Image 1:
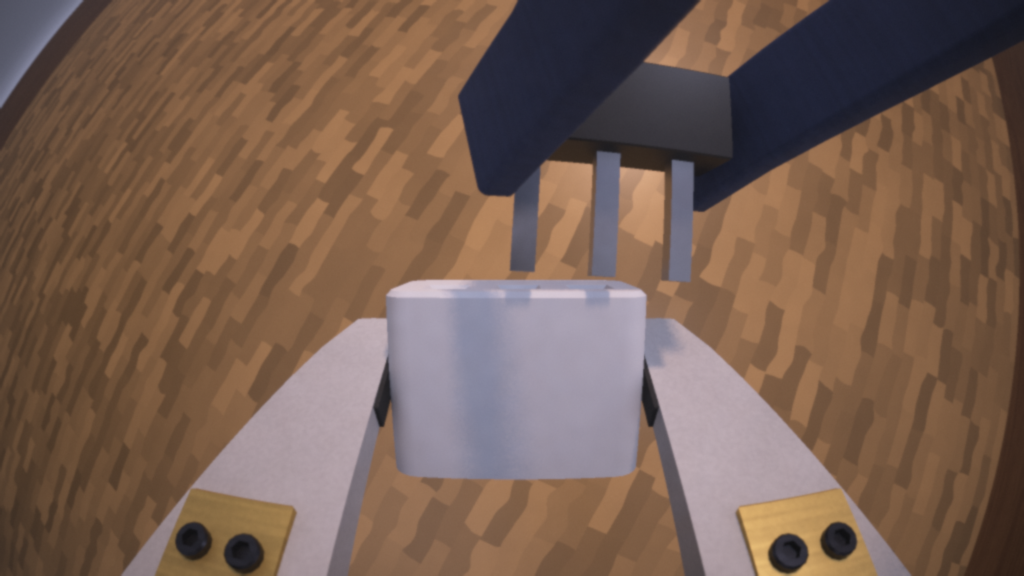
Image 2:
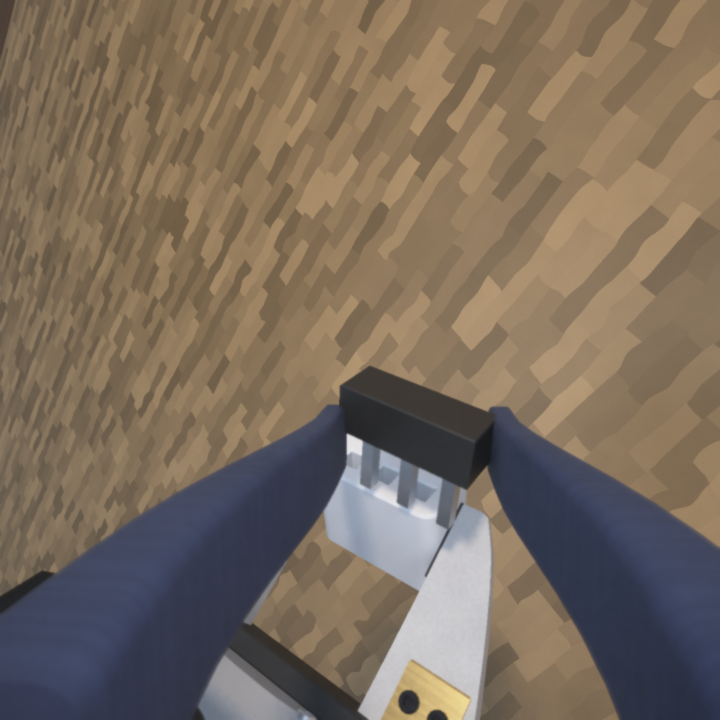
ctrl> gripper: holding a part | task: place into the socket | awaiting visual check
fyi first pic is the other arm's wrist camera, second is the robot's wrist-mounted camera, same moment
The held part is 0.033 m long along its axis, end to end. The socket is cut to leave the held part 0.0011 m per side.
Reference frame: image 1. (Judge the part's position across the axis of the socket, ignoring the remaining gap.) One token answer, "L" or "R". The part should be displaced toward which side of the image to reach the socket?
L
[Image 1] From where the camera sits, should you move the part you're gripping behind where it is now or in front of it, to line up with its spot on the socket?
Behind
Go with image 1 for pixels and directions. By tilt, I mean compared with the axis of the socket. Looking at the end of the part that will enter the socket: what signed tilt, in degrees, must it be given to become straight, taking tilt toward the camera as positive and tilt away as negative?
-6°
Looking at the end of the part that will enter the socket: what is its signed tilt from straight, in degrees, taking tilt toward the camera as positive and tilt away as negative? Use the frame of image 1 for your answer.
6°
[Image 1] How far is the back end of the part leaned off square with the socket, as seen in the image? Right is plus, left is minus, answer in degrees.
3°
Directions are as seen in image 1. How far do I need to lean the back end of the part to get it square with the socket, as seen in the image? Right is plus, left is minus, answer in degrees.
-3°
